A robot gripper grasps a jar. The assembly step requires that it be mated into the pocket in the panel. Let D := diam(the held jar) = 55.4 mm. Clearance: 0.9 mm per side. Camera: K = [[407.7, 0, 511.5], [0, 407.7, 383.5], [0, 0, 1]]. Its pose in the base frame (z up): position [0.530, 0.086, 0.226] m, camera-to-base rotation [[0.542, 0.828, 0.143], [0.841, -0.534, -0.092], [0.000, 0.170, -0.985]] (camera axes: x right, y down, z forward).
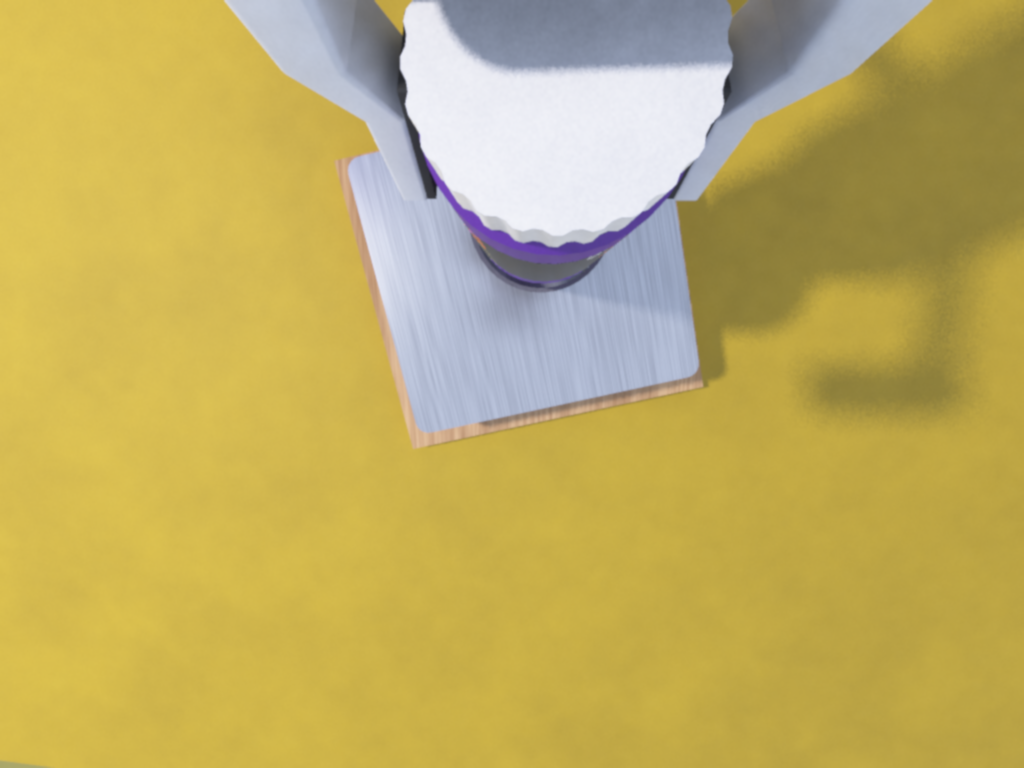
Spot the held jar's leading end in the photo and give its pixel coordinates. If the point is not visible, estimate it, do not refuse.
(543, 210)
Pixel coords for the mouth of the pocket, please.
(541, 217)
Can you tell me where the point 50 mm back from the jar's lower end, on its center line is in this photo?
(549, 165)
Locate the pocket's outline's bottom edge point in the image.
(540, 287)
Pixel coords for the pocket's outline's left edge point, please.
(473, 217)
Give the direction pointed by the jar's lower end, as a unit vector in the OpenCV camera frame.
[0.04, -0.17, 0.98]
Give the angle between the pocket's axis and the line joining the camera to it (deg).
13 degrees
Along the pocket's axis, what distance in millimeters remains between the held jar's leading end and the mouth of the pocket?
Unclear when looking along the axis: about 0 to 17 mm. A side view would help.
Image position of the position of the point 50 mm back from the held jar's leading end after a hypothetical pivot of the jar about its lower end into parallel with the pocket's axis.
(557, 164)
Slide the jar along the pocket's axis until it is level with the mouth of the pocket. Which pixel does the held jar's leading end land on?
(541, 217)
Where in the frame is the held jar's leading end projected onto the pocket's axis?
(543, 210)
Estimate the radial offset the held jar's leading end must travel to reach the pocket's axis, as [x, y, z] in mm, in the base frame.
[0.0, 0.0, 0.0]
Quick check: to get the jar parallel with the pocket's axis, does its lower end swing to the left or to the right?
Left
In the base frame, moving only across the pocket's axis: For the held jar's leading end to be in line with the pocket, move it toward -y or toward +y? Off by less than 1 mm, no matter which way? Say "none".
none
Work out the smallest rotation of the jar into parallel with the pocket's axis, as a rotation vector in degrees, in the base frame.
[-2, 1, 0]
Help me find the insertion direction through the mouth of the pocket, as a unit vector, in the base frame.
[0.00, 0.00, -1.00]
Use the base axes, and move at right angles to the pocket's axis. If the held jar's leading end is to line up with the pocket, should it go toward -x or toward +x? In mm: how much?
0.0 mm
